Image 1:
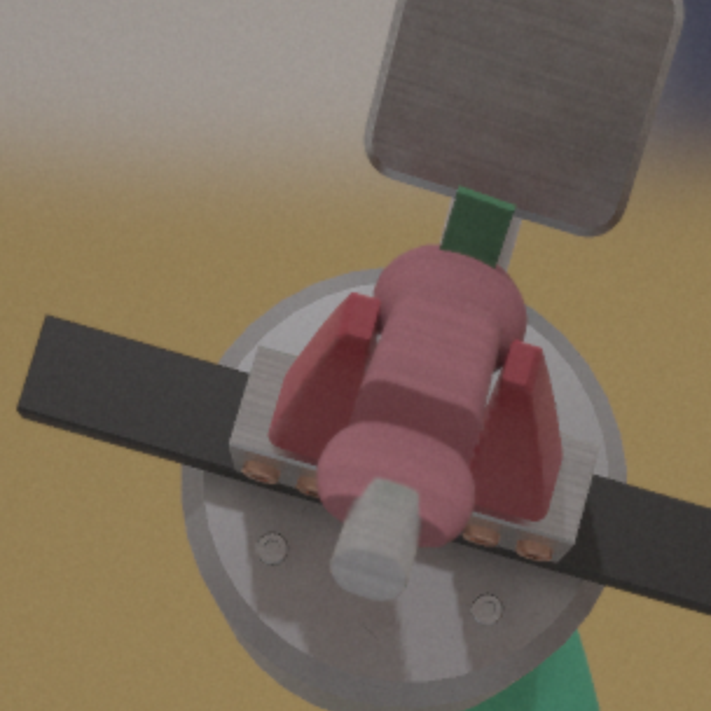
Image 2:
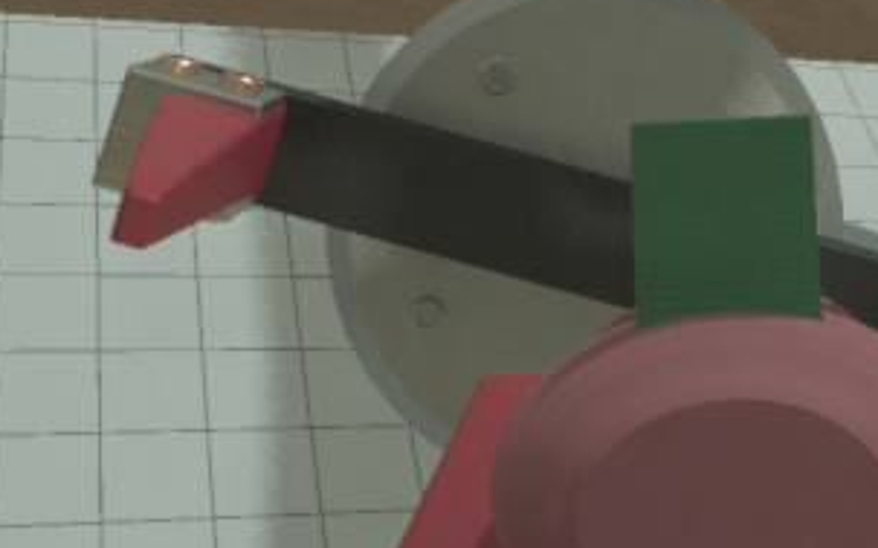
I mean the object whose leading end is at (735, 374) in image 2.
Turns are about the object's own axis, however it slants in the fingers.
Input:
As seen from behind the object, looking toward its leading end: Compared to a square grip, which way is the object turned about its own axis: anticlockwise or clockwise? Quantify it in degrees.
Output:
2.5 degrees anticlockwise
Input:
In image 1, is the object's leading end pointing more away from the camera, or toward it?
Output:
Toward
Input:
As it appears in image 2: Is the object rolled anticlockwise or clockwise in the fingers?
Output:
Anticlockwise
